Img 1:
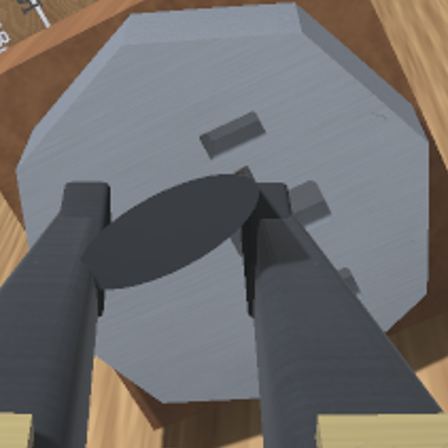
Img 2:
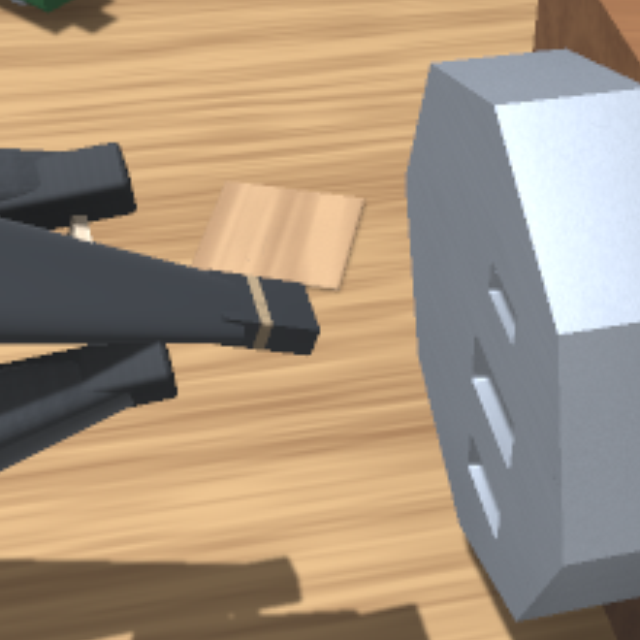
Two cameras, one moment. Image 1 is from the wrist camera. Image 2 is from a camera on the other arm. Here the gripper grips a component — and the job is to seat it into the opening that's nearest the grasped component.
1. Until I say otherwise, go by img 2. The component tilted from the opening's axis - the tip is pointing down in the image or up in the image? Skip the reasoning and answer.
Down
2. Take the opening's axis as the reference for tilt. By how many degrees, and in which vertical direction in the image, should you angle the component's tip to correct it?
15° up
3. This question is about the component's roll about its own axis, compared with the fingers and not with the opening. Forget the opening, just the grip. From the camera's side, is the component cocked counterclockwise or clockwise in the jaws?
counterclockwise
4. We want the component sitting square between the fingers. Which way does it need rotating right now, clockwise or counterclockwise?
It needs rotating clockwise, by 29°.
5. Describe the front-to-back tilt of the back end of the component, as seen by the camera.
Leaning toward the camera
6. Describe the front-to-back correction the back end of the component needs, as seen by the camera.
Leaning away from the camera
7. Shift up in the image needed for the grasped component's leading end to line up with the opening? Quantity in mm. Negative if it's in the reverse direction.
-1.6
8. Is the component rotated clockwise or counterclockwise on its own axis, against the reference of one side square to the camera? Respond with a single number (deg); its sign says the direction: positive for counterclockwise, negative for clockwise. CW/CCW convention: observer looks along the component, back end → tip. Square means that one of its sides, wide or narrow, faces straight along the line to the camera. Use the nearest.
-36
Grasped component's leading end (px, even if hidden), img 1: x=226, y=190
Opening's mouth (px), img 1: x=232, y=136
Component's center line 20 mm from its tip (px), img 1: x=204, y=205
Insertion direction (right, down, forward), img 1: [0.05, -0.46, 0.89]
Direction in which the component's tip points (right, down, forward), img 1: [0.22, -0.15, 0.96]
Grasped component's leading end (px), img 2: x=307, y=319
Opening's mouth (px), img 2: x=502, y=302
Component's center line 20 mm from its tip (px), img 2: x=157, y=299
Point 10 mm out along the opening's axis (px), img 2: x=431, y=313
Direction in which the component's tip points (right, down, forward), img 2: [0.88, 0.07, 0.47]
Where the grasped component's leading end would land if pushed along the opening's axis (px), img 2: x=501, y=290
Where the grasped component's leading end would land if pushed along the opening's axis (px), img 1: x=226, y=130
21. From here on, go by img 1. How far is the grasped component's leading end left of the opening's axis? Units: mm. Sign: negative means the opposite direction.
1.3
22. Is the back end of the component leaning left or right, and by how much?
Left, 9°
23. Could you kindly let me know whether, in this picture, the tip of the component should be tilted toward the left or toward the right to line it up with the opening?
The tip should be tilted toward the left.
